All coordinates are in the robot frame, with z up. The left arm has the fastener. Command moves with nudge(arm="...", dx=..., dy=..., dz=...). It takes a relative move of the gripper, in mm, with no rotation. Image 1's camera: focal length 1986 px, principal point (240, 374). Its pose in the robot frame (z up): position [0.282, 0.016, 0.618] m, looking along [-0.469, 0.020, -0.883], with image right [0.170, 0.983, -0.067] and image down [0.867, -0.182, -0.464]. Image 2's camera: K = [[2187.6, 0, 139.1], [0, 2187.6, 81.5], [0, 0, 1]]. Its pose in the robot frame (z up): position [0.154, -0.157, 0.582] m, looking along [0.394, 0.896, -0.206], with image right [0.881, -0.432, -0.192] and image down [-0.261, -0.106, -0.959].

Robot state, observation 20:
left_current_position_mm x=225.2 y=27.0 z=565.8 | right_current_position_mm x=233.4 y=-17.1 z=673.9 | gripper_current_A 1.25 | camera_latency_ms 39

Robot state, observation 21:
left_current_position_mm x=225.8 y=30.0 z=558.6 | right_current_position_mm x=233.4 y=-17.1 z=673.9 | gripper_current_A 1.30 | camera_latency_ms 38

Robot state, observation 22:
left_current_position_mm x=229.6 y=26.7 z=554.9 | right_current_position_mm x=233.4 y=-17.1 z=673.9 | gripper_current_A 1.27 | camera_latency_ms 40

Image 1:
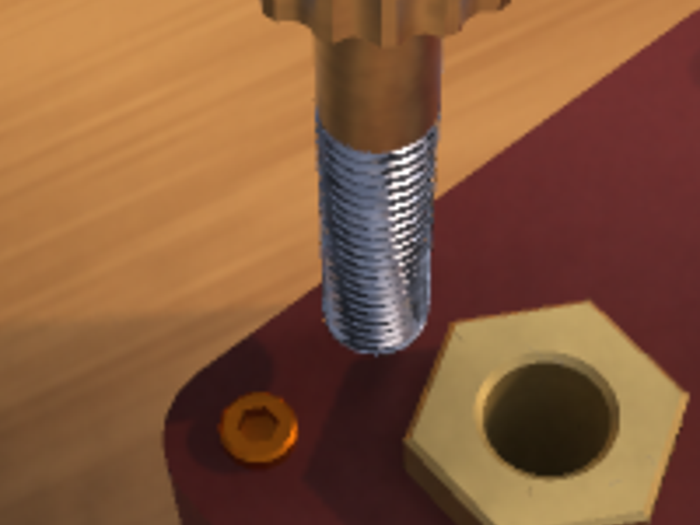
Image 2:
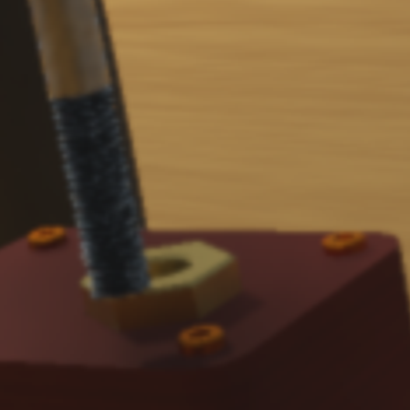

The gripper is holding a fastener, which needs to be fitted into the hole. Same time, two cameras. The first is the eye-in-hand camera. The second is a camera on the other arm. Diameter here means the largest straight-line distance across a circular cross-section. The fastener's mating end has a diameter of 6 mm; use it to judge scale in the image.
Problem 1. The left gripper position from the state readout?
x=229.6 y=26.7 z=554.9

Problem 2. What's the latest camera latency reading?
40 ms

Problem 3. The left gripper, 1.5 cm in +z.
nudge(arm="left", dx=0.0, dy=0.0, dz=15.0)

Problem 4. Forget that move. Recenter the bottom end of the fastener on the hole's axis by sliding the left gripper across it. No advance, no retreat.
nudge(arm="left", dx=7.5, dy=8.0, dz=0.0)
